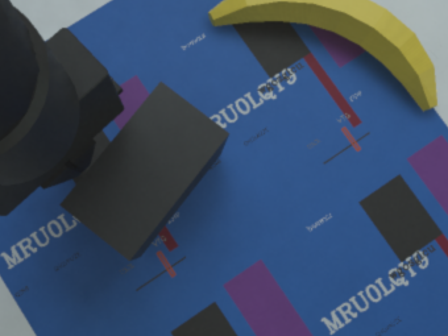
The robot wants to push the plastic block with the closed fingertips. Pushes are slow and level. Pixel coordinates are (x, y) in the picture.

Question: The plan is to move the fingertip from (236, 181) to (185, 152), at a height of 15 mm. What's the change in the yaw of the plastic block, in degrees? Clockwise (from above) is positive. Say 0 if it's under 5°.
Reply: -29
